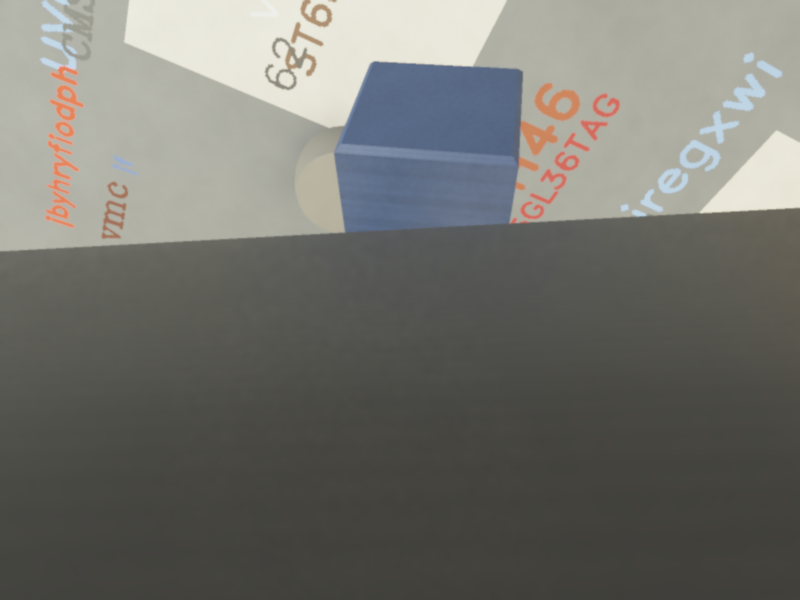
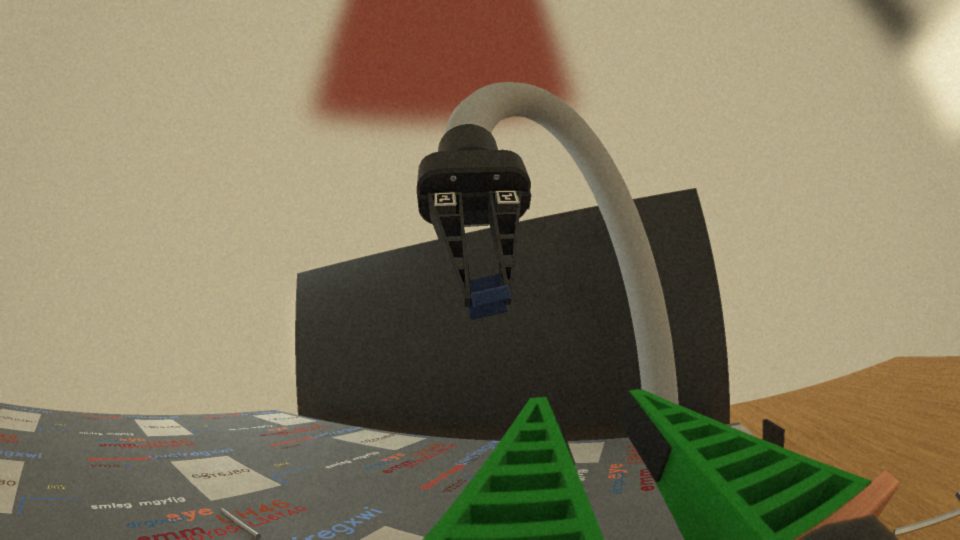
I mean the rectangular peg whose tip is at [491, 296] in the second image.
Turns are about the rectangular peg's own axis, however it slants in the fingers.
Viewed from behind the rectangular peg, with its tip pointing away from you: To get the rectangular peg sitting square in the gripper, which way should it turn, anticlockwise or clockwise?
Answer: Anticlockwise
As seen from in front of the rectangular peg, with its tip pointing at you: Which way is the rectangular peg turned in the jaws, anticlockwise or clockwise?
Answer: Anticlockwise
